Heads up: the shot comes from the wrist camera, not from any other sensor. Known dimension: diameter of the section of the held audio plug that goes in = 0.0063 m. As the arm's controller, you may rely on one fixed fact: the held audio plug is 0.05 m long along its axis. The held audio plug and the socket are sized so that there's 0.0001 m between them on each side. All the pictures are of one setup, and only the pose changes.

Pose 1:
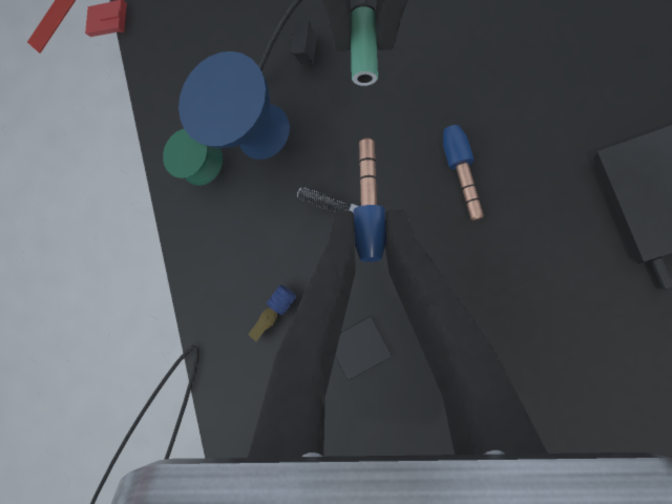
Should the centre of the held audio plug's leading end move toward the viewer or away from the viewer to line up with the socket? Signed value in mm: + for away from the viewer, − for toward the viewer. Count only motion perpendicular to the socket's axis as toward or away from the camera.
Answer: 0
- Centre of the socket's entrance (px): (364, 78)
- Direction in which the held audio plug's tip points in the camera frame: [-0.02, -0.97, 0.23]

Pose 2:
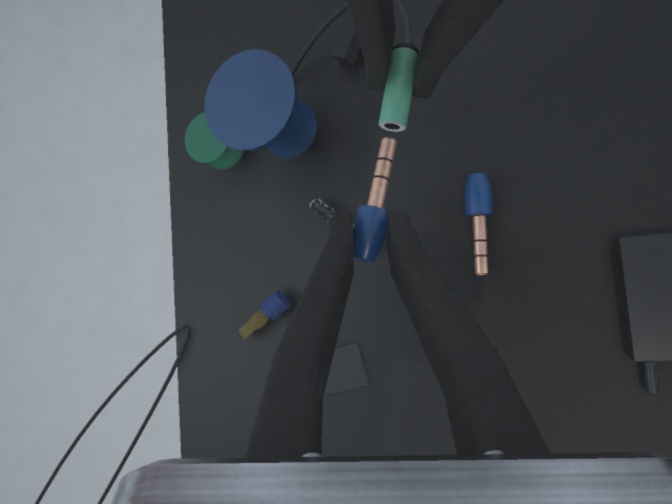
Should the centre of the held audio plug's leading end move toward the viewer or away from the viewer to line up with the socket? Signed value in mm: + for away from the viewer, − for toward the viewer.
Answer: 0
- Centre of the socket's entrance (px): (392, 126)
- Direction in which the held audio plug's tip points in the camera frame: [0.22, -0.97, 0.14]

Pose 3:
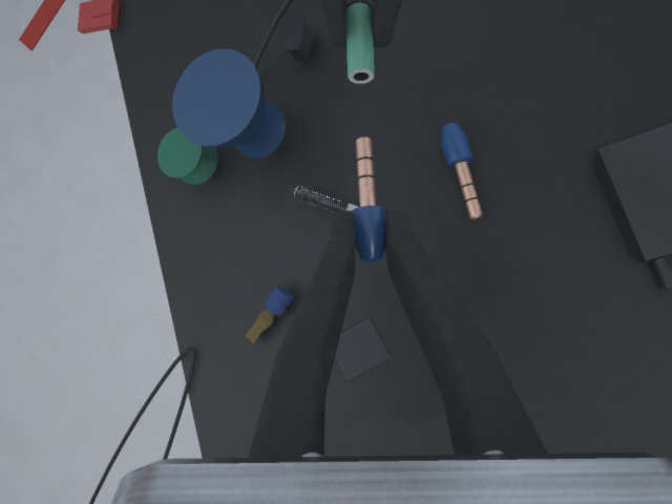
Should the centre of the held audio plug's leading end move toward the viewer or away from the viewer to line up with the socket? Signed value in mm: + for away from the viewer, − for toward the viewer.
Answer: -2
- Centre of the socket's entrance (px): (361, 76)
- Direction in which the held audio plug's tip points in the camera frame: [-0.05, -0.98, 0.17]

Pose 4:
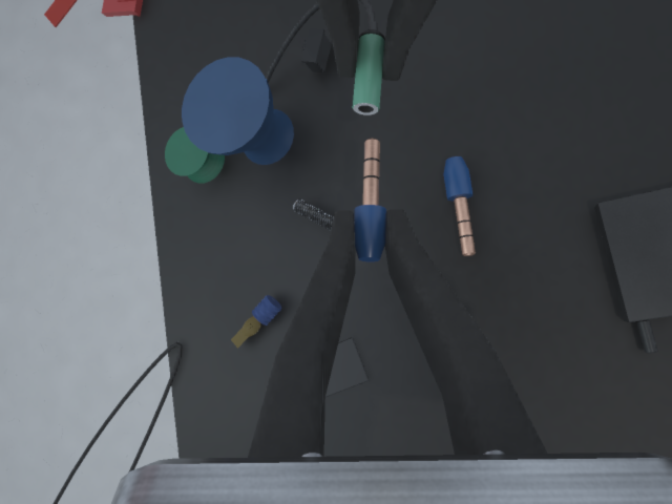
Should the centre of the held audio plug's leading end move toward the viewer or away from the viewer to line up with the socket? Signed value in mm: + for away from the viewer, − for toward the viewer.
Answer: -1
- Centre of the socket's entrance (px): (365, 109)
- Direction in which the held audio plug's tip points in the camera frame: [0.04, -0.97, 0.24]

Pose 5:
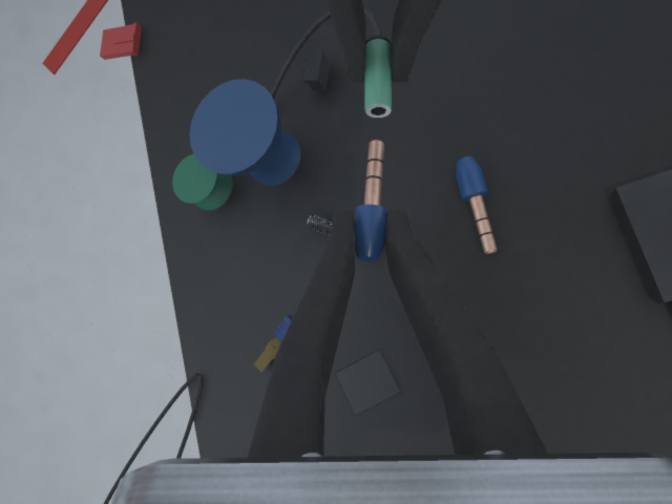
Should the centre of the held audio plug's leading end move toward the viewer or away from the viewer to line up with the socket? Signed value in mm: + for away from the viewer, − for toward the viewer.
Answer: -1
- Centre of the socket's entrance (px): (378, 111)
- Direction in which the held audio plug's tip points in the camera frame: [0.09, -0.96, 0.26]

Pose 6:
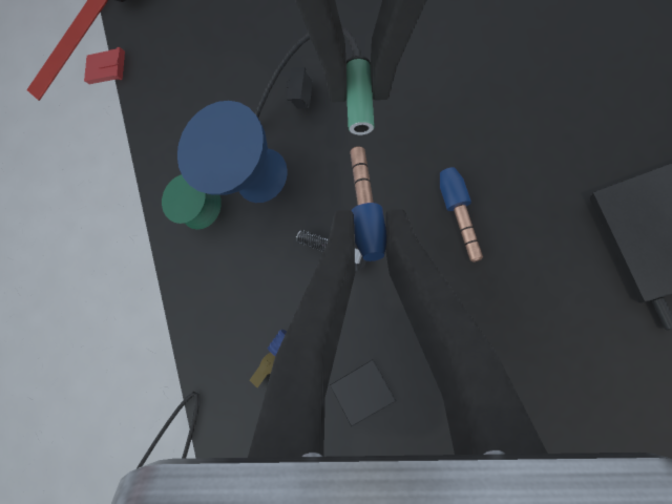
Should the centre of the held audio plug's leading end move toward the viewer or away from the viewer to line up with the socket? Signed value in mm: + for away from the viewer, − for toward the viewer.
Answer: 0
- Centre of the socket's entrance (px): (361, 128)
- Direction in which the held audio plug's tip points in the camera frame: [-0.11, -0.90, 0.42]

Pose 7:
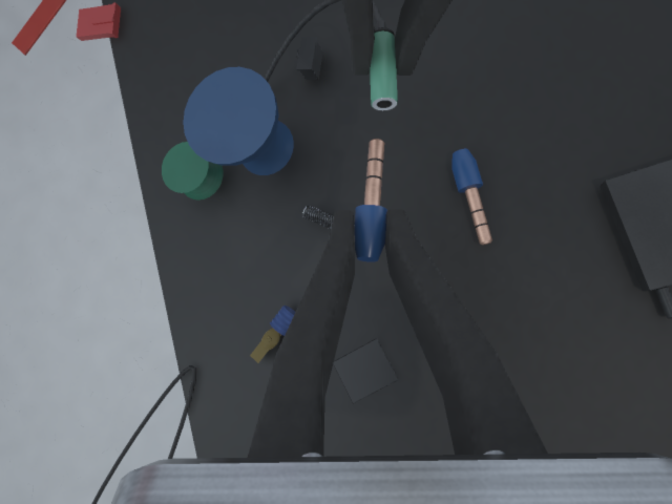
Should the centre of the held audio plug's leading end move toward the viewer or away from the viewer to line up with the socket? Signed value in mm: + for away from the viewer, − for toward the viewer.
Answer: +1
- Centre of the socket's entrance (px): (384, 104)
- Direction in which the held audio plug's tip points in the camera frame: [0.09, -0.97, 0.24]

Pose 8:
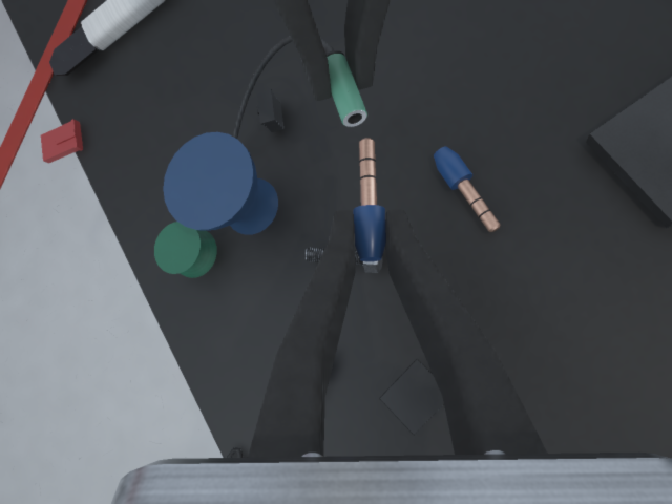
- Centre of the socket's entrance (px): (354, 118)
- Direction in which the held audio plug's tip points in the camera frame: [-0.02, -0.97, 0.23]
